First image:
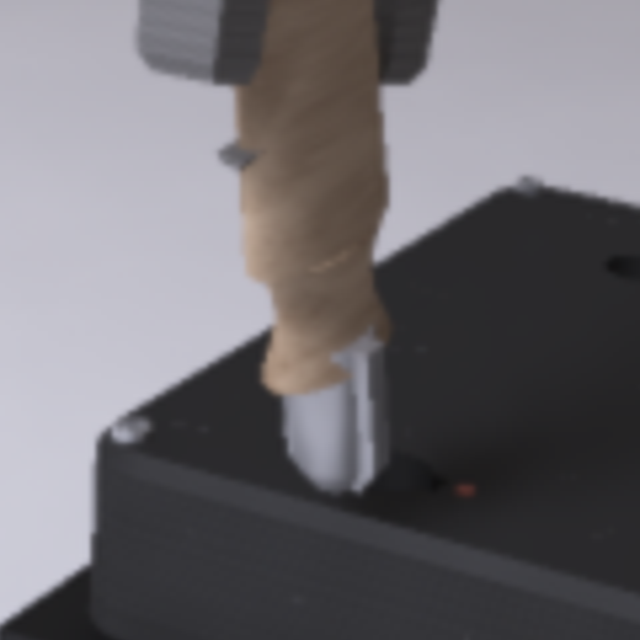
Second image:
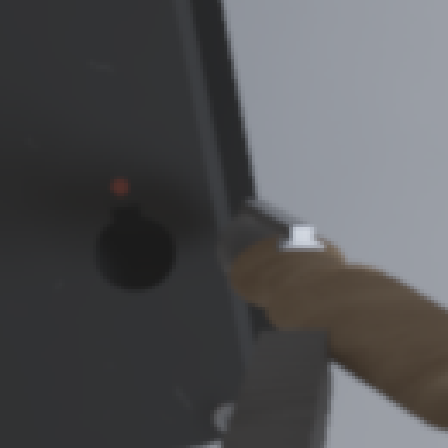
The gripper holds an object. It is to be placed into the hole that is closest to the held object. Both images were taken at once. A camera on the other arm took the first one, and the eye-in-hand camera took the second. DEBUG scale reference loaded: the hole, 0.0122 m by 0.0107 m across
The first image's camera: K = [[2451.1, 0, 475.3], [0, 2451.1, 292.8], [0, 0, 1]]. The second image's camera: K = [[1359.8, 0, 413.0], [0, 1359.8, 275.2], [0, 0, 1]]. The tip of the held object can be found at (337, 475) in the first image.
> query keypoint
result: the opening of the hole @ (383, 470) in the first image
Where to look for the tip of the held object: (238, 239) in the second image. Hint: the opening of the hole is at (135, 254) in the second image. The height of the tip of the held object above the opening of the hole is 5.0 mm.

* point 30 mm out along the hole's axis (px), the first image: (405, 201)
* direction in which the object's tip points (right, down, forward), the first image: [0.02, 0.79, 0.62]
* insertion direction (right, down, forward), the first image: [-0.09, 0.93, 0.35]
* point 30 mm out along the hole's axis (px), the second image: (135, 348)
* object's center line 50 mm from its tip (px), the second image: (428, 358)
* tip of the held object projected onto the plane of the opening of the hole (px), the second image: (236, 226)
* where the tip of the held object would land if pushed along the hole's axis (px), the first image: (333, 520)
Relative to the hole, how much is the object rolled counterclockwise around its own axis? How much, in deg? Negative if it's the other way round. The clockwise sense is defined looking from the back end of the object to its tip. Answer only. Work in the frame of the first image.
-13.9
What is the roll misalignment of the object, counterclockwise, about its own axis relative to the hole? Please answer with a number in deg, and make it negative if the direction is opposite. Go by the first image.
-13.9
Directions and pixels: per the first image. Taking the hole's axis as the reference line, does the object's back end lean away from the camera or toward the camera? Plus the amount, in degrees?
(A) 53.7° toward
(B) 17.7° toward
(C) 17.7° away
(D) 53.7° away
B
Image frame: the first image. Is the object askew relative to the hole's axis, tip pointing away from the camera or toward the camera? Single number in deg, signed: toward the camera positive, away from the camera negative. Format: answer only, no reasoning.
-17.7
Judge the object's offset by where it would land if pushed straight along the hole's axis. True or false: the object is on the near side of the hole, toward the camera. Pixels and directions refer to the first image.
True
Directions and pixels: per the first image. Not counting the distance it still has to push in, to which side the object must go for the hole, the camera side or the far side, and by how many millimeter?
To the far side, 13 mm.
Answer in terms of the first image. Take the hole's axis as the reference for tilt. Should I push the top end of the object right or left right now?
Right
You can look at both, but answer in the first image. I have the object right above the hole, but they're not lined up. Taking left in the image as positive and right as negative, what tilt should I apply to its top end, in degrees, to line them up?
-6.2°
